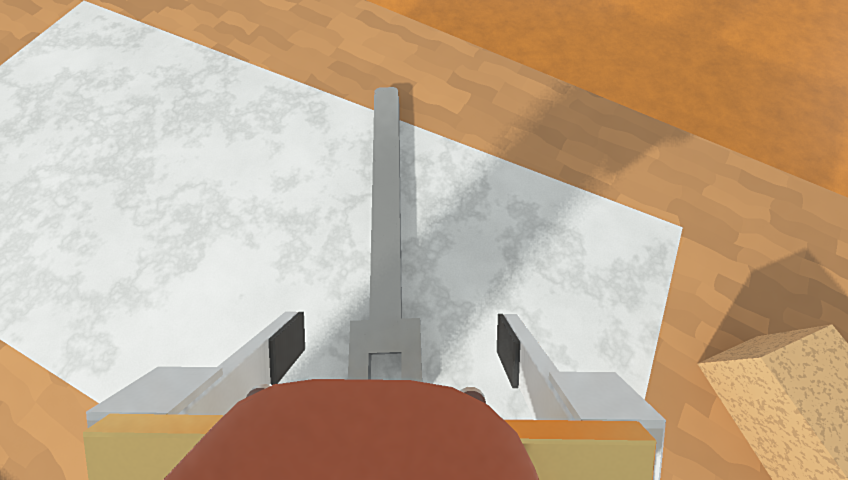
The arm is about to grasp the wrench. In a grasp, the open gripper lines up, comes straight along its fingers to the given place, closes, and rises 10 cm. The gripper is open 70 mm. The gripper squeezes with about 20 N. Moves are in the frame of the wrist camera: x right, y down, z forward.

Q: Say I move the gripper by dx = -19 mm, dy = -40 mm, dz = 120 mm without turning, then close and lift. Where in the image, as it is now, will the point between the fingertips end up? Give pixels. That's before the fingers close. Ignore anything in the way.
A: [385, 230]

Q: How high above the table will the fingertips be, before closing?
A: 11 mm

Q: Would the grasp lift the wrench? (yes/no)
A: yes
